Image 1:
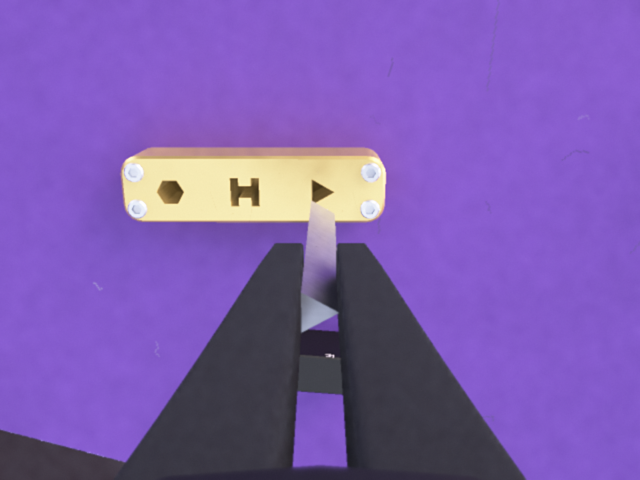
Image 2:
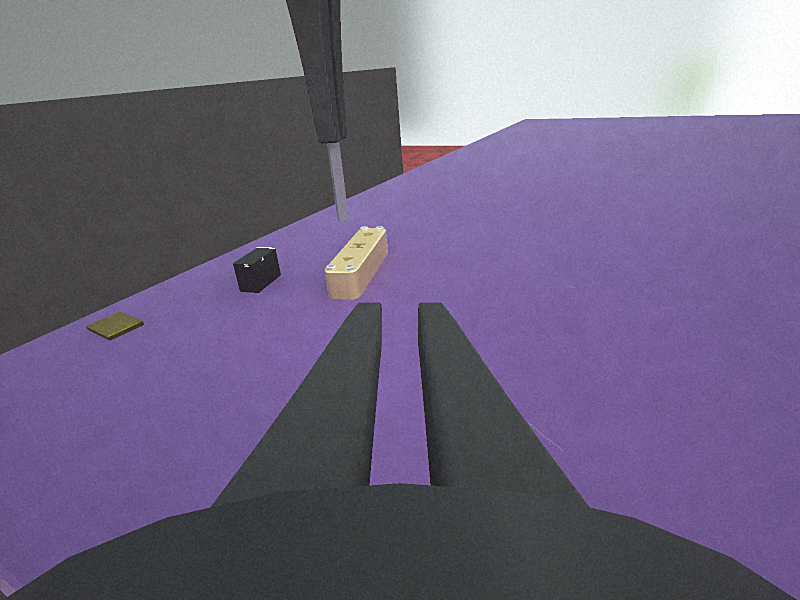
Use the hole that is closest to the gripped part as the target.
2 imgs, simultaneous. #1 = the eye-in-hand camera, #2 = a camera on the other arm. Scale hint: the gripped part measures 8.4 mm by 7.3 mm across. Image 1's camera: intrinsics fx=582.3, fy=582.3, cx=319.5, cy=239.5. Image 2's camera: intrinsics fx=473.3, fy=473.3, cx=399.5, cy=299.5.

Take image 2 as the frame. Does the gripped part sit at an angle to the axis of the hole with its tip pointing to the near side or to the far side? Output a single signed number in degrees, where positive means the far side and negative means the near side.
0
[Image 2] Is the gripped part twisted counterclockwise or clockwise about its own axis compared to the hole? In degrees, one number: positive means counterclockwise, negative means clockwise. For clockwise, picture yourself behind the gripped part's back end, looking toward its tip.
0
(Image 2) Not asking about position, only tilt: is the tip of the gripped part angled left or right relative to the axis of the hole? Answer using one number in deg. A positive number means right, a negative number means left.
0
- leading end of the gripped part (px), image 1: (319, 213)
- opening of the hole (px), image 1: (319, 192)
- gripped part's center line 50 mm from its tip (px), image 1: (316, 270)
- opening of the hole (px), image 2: (347, 258)
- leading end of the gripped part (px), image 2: (342, 220)
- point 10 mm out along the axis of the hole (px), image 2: (345, 245)
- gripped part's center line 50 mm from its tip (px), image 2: (332, 145)
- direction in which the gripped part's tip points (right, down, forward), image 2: [0.08, 0.90, 0.44]
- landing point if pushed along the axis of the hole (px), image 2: (347, 258)
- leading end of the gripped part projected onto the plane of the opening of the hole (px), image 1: (319, 192)
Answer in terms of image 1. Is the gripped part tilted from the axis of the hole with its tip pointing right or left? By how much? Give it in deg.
0°
